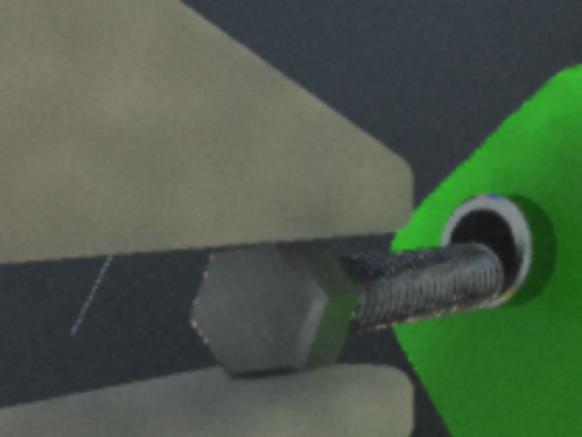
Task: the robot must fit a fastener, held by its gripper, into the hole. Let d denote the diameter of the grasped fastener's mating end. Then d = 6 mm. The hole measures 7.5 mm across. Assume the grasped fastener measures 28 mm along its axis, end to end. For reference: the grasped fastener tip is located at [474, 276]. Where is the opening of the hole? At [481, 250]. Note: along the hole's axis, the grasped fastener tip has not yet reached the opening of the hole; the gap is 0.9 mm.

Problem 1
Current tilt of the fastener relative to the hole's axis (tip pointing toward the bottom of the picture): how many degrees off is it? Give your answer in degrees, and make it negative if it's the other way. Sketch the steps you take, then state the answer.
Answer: Tip at [474, 276]
20 mm back along its center line: [326, 297]
If it were straight, that would be at [288, 277]
The difference has a component of 19.5 px toward the bottom of the picture
At about 13.79 px/mm, that's 19.5 / 13.79 = 1.4 mm
Its back end leans asin(1.4 / 20) = 4° that way, so its tip points toward the top of the picture
So: -4

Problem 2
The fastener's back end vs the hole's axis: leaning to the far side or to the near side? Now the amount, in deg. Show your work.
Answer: Tip at [474, 276]
20 mm back along its center line: [326, 297]
If it were straight, that would be at [288, 277]
The difference has a component of 35.1 px to the near side
At about 10.31 px/mm, that's 35.1 / 10.31 = 3.4 mm
Its back end leans asin(3.4 / 20) = 10° that way, so its tip points to the far side
So: 10° to the near side

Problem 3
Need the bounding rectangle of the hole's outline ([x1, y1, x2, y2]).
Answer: [447, 207, 515, 292]

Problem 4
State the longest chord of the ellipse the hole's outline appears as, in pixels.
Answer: 85

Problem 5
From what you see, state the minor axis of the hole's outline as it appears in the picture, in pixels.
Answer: 67

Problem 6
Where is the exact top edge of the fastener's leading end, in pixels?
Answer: [474, 243]

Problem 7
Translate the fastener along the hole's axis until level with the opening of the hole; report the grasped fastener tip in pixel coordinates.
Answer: [481, 275]
